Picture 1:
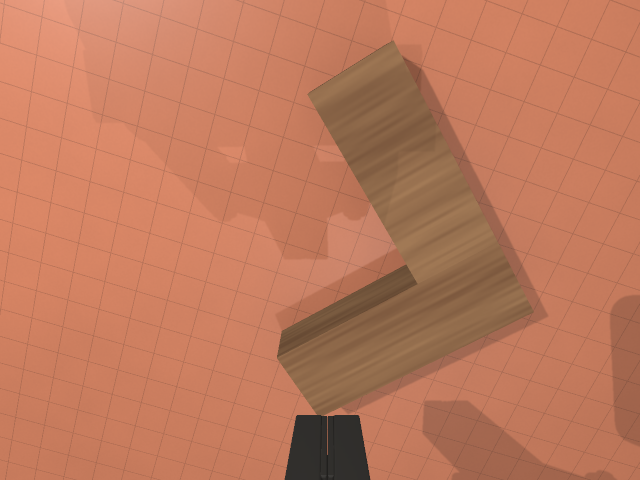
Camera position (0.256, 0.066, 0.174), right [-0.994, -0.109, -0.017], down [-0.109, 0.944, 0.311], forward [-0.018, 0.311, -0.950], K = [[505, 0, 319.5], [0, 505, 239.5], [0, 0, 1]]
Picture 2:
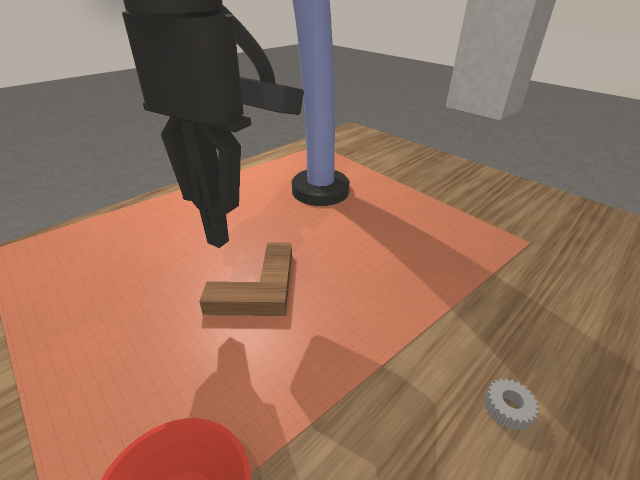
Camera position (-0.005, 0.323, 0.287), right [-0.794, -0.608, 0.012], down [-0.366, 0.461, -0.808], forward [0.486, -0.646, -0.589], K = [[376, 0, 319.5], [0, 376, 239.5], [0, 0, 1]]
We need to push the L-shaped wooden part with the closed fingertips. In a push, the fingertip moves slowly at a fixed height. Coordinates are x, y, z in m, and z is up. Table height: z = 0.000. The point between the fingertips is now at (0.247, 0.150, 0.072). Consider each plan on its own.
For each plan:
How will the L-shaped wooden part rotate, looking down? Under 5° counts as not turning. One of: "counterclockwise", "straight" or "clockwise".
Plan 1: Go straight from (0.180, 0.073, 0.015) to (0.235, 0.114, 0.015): counterclockwise
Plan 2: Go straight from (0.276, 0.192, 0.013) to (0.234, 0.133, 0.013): straight
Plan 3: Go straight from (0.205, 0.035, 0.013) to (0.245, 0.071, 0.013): counterclockwise
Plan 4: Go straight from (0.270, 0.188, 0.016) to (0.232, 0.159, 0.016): counterclockwise
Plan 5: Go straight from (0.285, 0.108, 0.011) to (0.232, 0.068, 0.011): clockwise
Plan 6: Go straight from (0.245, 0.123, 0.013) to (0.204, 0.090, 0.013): clockwise
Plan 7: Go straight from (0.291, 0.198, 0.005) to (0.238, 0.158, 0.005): counterclockwise
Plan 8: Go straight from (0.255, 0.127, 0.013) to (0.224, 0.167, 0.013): counterclockwise
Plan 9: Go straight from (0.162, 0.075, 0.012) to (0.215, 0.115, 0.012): straight
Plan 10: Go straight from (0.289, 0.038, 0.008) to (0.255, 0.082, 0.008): straight
